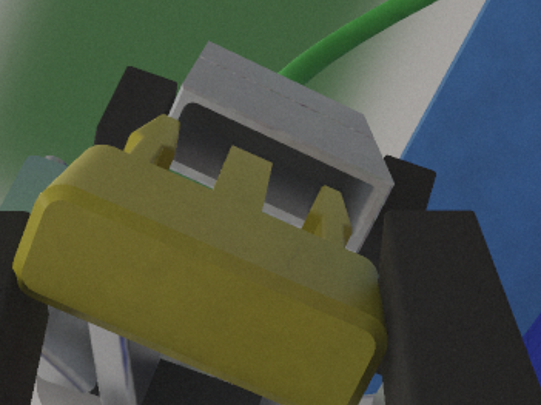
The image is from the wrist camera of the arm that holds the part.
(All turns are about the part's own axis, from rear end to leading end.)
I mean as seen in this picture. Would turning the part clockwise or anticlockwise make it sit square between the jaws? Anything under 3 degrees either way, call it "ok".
Anticlockwise
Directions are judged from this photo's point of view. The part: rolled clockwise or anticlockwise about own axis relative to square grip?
Clockwise
